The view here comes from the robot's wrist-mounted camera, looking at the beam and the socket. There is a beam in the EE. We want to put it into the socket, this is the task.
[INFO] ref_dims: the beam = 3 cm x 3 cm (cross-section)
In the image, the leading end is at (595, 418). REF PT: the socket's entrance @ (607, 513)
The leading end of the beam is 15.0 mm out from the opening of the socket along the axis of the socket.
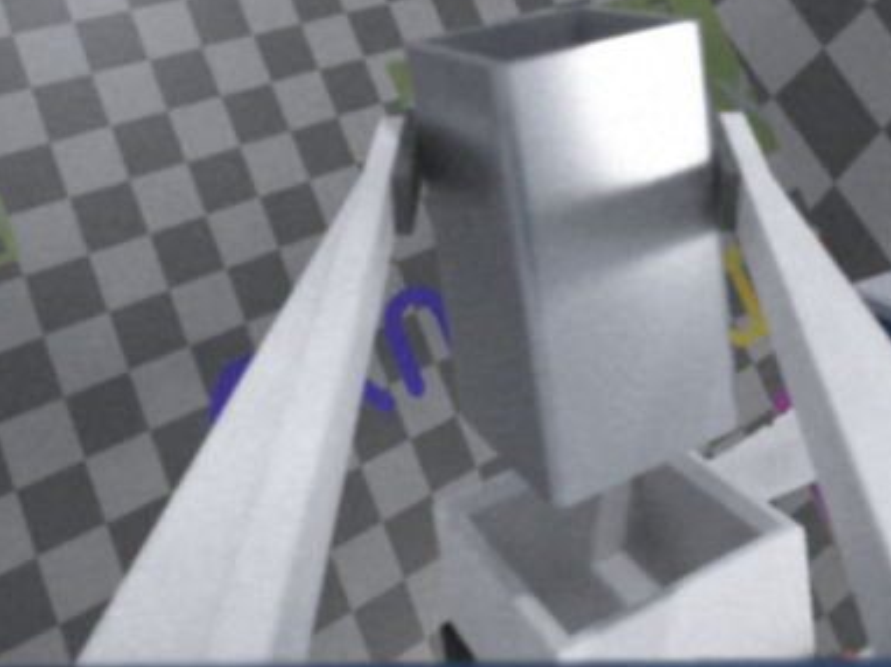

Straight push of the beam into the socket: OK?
Yes. It's lined up and straight, so push it straight in.
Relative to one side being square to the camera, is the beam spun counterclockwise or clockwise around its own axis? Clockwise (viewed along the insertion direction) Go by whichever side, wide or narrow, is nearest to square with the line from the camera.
Counterclockwise
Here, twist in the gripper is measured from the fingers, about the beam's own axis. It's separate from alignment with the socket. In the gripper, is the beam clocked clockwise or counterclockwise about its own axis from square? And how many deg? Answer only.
28° counterclockwise
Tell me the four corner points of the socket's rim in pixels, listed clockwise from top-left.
(464, 504), (636, 429), (763, 523), (568, 624)
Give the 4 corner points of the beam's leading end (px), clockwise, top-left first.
(456, 412), (625, 346), (747, 424), (556, 512)
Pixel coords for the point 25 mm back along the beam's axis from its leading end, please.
(574, 252)
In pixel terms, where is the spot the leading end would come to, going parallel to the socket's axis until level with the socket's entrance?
(607, 513)
